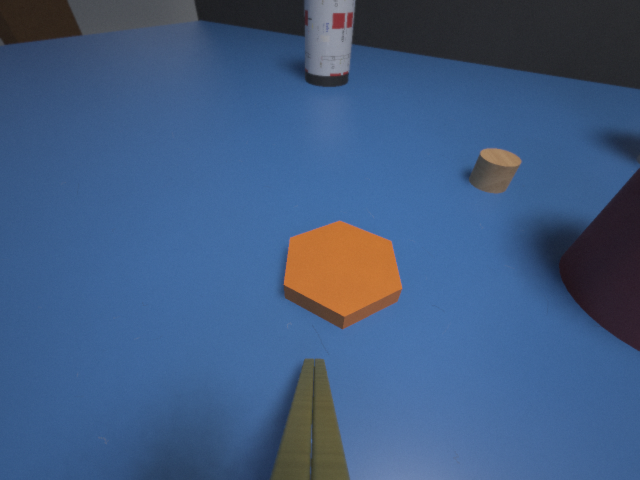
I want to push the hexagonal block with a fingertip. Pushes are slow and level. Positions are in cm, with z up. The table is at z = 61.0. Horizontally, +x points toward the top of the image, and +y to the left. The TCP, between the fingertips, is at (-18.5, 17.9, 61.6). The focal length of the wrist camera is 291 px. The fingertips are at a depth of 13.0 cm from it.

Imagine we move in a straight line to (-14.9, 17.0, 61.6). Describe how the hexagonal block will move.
It slides along with almost no turn.
